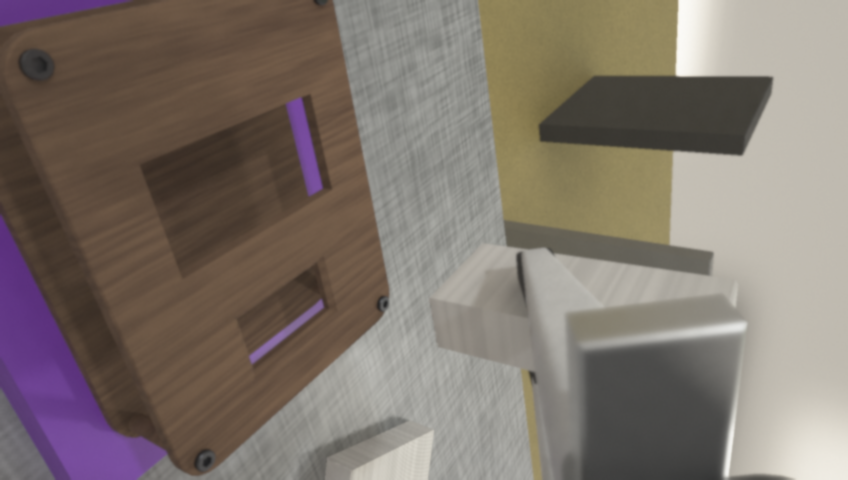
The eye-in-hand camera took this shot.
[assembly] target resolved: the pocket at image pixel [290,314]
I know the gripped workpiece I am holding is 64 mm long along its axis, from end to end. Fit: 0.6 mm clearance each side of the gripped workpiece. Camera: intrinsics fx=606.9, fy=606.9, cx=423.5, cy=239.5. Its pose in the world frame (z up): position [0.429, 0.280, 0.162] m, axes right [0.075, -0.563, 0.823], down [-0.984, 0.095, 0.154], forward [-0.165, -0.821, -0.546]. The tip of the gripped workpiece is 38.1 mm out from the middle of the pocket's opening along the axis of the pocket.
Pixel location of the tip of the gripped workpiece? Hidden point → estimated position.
(459, 292)
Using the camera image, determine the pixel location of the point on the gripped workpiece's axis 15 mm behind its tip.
(511, 302)
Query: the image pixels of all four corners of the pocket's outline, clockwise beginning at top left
(240, 320), (321, 262), (333, 309), (257, 371)
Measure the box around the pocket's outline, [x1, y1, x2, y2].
[240, 262, 333, 371]
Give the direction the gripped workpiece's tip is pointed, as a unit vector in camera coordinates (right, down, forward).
[-0.84, -0.13, 0.52]
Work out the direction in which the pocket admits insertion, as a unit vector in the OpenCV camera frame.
[-0.82, -0.15, 0.55]
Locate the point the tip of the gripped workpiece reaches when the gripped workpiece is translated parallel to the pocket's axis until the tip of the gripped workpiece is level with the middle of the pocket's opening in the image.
(349, 266)
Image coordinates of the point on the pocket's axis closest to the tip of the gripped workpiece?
(405, 350)
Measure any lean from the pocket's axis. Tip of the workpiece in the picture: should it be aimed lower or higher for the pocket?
higher
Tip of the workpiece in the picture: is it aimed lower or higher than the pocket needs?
lower
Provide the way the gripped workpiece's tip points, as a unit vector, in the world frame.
[-0.02, 0.03, -1.00]
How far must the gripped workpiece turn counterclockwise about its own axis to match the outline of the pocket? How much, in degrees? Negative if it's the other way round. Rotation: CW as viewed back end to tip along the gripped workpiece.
0
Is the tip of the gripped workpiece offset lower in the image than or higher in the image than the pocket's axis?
Higher
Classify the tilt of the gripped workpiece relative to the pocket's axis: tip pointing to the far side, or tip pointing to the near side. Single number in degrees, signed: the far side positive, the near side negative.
-1
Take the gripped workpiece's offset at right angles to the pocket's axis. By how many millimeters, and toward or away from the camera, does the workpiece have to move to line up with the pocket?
18.2 mm toward the camera.
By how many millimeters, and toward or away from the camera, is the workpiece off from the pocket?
18.2 mm away from the camera.
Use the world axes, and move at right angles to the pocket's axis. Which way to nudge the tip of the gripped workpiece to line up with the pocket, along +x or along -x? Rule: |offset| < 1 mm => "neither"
-x
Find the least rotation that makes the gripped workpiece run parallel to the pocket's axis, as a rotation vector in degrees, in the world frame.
[-2, -1, 0]
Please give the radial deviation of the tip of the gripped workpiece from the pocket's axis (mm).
25.1 mm
